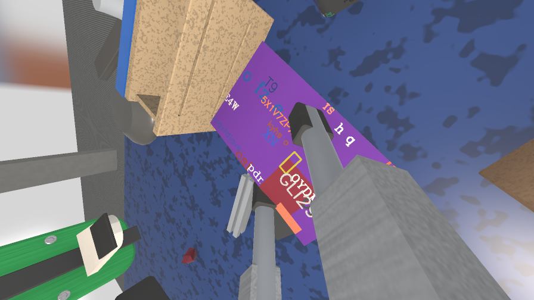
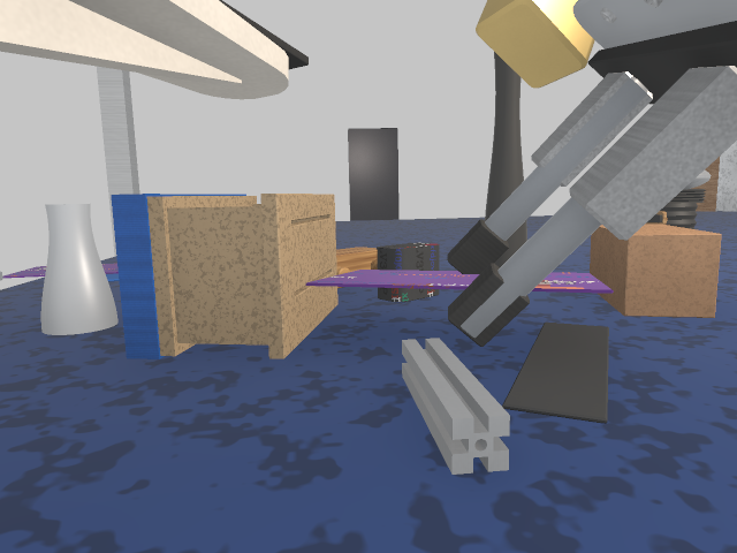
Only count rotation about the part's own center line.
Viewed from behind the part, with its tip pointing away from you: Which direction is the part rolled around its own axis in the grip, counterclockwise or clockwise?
Clockwise

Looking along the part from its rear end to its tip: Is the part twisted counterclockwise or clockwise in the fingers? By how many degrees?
15 deg clockwise

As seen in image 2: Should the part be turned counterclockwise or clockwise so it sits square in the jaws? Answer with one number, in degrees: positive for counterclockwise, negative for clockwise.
15

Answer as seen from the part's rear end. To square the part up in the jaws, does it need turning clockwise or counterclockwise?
Counterclockwise
